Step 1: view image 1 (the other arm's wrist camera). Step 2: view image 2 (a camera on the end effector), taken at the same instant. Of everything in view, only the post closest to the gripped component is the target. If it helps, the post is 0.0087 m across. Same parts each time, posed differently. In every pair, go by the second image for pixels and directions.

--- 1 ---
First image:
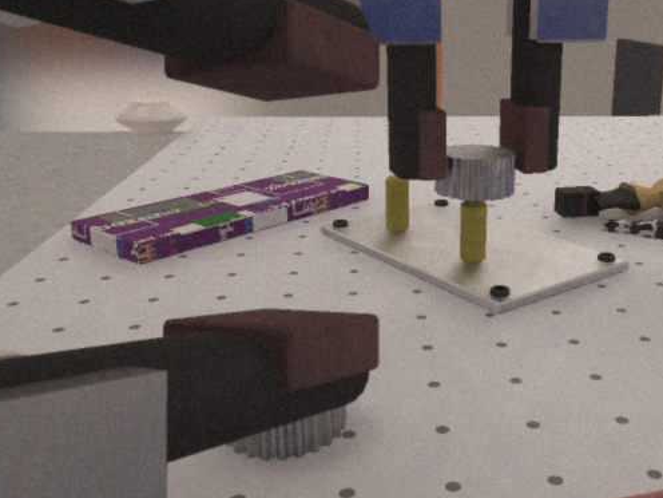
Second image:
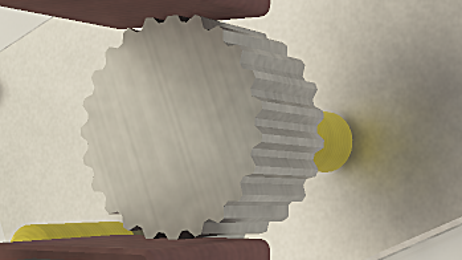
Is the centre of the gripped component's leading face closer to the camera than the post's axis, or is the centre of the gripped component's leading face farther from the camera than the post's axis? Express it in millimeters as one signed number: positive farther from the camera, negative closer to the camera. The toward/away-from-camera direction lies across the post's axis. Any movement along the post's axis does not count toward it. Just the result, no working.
0

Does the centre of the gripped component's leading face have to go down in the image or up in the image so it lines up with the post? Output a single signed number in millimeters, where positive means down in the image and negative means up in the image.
0
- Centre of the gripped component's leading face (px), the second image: (234, 133)

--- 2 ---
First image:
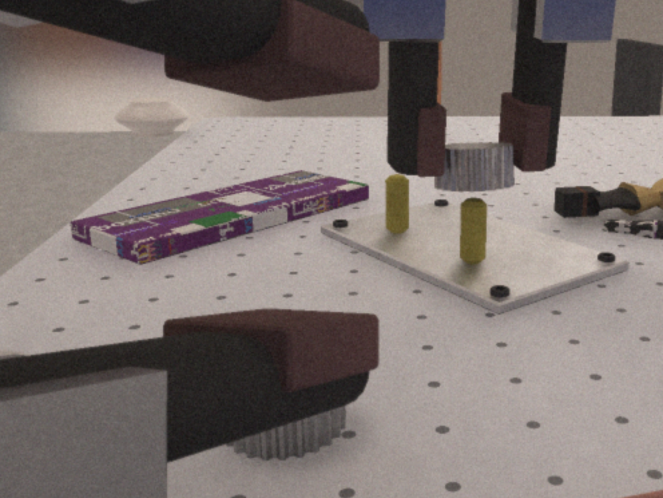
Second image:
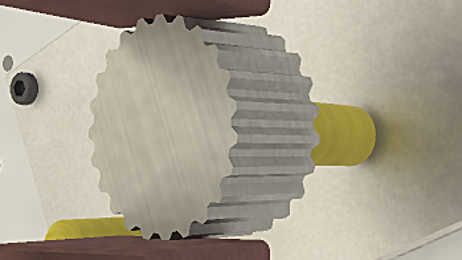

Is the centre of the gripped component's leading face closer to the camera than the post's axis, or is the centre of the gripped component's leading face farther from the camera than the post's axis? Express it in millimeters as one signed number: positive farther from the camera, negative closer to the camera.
0

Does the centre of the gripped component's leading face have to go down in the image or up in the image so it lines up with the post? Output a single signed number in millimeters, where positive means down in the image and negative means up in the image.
0
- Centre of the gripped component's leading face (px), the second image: (241, 130)

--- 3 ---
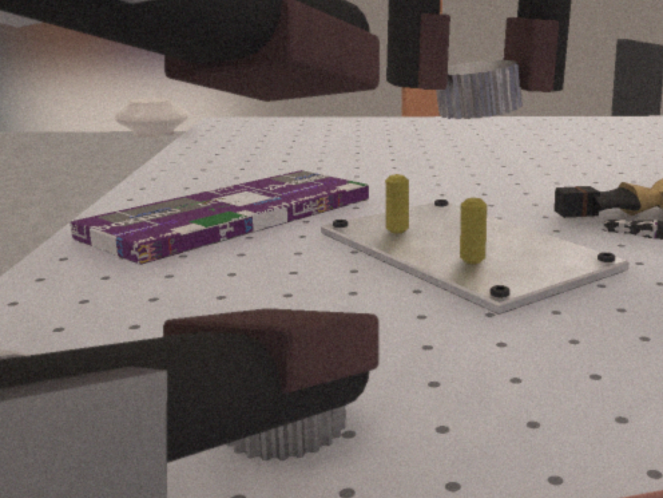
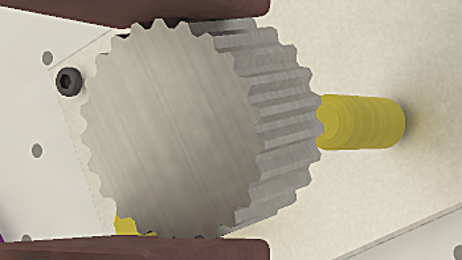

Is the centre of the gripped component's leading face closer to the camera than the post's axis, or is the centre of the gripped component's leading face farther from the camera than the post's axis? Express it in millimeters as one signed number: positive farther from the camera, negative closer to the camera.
-5

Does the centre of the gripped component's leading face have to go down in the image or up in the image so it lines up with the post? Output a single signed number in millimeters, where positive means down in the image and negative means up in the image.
0
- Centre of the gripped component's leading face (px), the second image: (233, 119)
